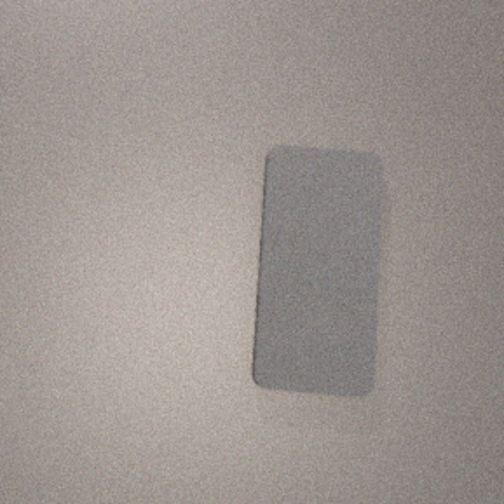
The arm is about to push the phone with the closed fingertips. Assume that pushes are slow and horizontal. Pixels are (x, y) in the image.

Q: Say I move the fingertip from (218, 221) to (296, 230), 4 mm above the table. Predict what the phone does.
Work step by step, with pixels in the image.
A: In the image, it goes mostly right.
The center of mass is at (318, 268).
The push's line passes above the center of mass.
Pushing right, above the center of mass, turns it clockwise.
Answer: It slides, and turns clockwise by about 20° (seen from above).
